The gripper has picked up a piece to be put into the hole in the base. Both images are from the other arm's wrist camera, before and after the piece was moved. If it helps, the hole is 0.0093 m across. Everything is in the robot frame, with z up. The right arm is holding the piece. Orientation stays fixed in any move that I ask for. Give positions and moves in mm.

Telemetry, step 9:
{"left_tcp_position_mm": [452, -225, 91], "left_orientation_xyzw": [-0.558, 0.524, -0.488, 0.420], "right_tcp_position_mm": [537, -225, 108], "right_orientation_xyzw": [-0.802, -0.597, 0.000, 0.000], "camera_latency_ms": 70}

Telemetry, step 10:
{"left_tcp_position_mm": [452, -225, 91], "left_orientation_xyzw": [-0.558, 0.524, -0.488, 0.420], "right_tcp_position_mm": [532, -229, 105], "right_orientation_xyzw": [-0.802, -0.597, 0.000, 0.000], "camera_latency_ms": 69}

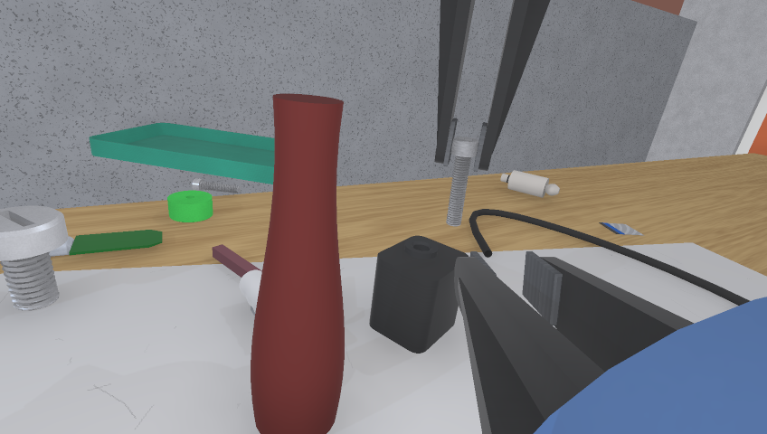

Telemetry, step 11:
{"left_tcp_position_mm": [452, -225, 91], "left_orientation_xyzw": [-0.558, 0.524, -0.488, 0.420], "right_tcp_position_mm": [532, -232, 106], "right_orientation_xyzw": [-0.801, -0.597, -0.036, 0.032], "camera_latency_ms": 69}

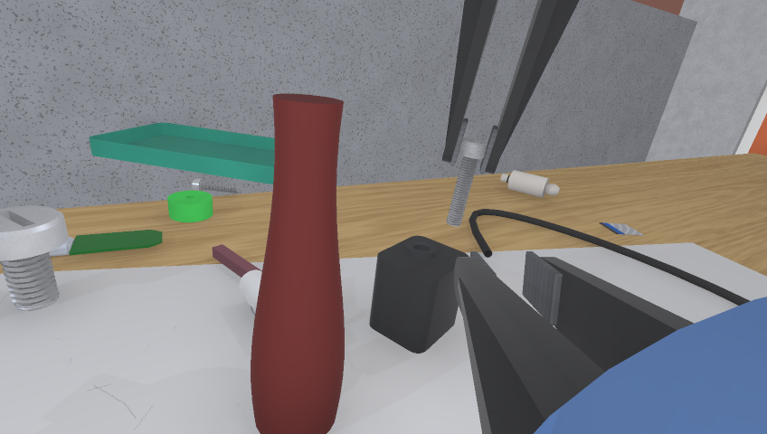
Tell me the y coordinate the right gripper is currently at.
-232

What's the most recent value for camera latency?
69 ms
